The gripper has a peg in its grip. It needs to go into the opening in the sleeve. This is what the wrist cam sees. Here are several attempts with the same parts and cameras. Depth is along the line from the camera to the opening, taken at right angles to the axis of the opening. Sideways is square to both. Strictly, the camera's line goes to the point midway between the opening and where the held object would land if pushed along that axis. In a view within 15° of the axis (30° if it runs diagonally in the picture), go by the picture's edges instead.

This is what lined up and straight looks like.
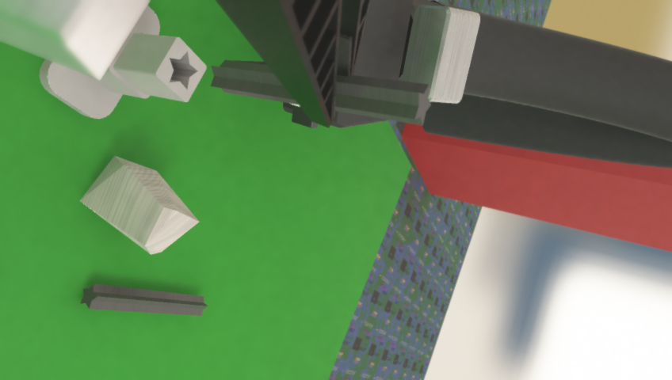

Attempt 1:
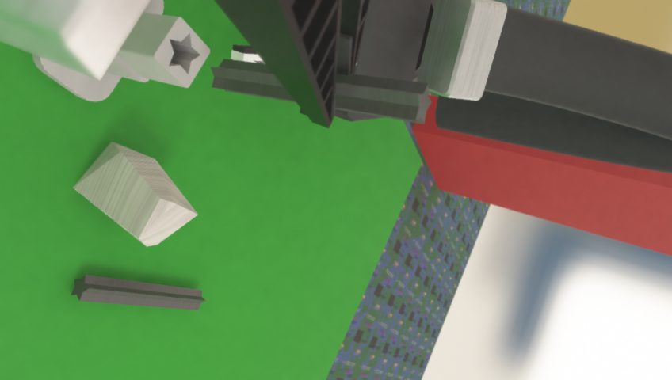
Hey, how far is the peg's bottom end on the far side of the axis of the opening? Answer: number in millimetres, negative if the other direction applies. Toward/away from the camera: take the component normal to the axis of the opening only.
+10.1
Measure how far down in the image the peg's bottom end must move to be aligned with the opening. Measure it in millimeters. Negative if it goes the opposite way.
-5.7
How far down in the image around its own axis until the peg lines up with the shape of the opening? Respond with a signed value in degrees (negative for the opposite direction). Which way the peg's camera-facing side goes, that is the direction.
-6.6
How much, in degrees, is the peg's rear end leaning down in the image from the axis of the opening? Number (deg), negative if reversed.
-2.6
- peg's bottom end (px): (221, 75)
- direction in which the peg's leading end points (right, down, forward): [-0.85, -0.22, 0.48]

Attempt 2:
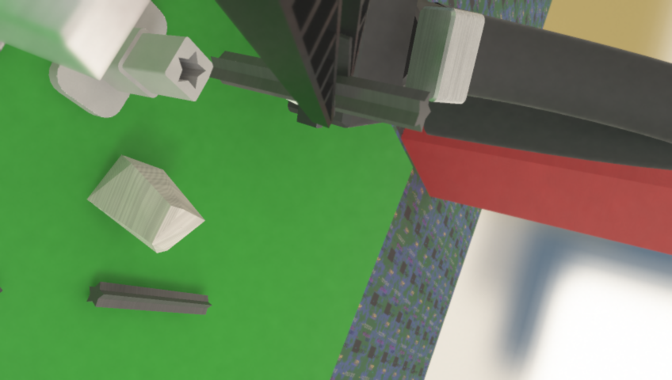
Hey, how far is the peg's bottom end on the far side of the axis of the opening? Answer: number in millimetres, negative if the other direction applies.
-4.7
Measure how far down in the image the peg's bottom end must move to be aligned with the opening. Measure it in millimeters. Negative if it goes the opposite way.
+2.8
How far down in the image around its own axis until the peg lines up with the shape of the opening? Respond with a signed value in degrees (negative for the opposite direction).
-0.3
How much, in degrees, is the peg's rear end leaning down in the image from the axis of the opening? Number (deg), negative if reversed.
+3.7
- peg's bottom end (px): (219, 67)
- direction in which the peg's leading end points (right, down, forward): [-0.85, -0.28, 0.45]

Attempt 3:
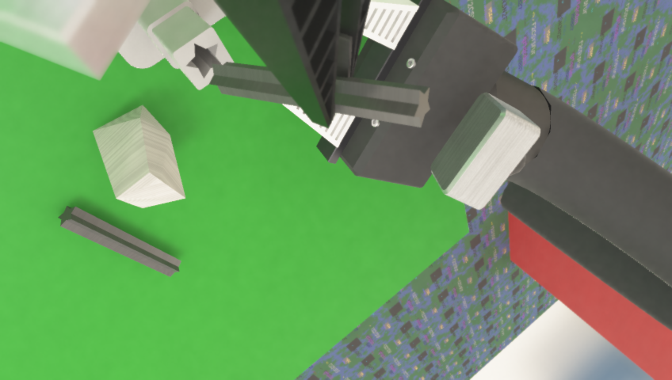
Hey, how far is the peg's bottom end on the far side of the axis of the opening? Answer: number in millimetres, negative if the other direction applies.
+1.6
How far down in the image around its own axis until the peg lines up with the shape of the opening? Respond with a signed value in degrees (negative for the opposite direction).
+0.6
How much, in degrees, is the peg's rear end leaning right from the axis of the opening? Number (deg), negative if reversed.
+26.7
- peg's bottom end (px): (220, 76)
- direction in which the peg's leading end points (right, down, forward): [-0.85, -0.22, 0.48]

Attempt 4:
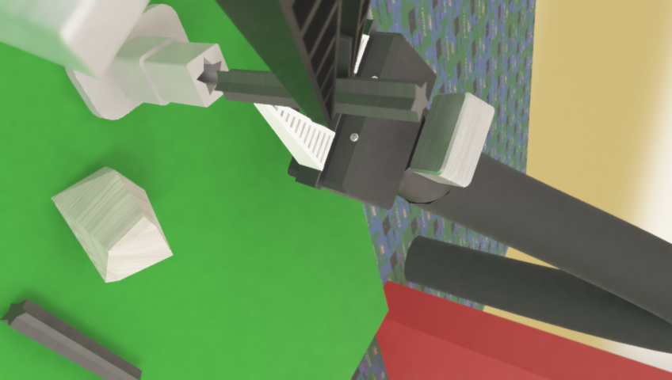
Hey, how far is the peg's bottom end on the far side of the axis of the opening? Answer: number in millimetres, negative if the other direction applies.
-3.5
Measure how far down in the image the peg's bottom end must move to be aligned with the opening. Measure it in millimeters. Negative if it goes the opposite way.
-2.7
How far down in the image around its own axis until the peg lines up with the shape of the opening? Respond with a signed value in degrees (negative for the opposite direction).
-12.8
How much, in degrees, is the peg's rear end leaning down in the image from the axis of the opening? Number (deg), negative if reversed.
-0.7
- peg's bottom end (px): (225, 83)
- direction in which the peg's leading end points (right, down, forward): [-0.82, -0.18, 0.54]

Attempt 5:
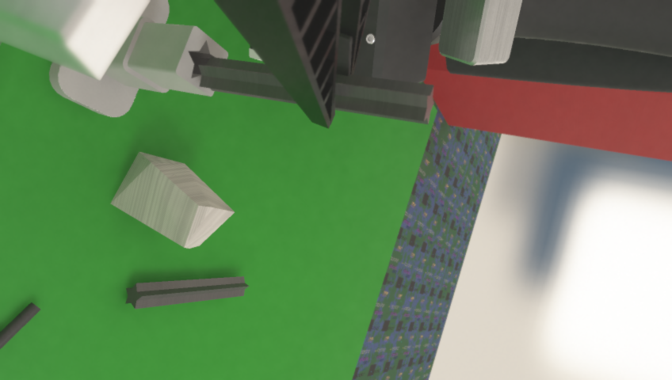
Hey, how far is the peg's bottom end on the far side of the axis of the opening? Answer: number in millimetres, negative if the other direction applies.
+1.7
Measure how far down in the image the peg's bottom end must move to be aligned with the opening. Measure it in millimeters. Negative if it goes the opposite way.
-4.3
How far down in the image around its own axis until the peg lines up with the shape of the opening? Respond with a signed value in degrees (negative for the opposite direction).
+3.9
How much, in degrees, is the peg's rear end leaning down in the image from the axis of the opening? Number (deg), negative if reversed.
0.0
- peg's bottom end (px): (208, 74)
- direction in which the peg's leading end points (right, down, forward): [-0.92, -0.20, 0.35]

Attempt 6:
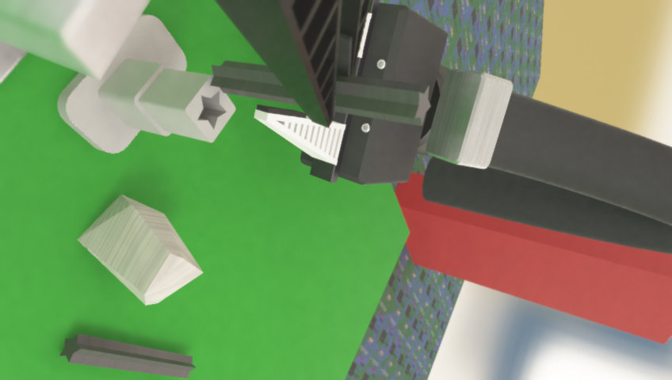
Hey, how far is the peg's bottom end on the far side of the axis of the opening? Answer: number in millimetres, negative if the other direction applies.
+1.8
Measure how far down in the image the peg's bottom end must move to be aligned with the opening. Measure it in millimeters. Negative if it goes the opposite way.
+14.1
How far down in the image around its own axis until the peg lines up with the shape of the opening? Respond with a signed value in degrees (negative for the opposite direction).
-5.6
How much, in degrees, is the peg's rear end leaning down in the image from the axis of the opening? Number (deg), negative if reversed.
0.0
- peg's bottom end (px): (220, 76)
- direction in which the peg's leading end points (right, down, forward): [-0.85, -0.22, 0.48]

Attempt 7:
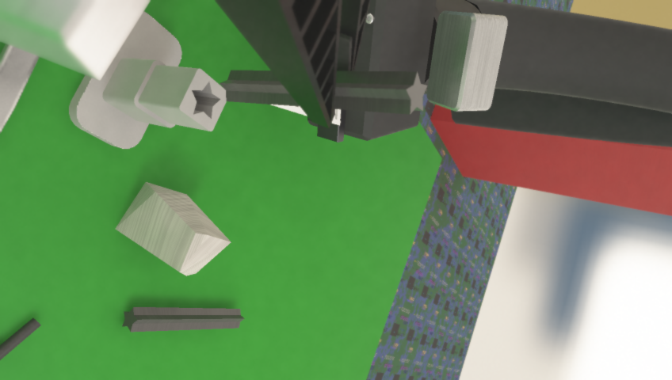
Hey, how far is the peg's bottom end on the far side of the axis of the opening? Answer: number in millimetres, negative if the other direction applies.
+3.9
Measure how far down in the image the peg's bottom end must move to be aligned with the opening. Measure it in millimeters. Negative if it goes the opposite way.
+7.4
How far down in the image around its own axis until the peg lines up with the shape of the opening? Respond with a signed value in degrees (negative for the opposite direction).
-19.8
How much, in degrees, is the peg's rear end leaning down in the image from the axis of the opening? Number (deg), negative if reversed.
-2.6
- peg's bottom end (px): (232, 86)
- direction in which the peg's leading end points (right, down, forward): [-0.78, -0.16, 0.61]
